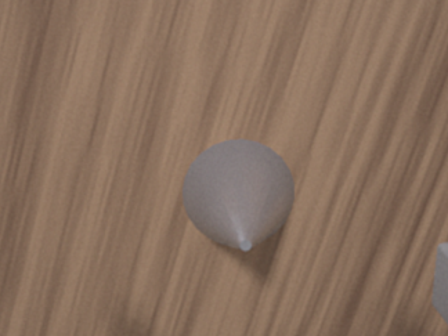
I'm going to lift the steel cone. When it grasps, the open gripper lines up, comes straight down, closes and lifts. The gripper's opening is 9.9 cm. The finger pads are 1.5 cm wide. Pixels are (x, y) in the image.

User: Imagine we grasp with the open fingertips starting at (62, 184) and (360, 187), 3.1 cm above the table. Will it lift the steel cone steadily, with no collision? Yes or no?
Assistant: No
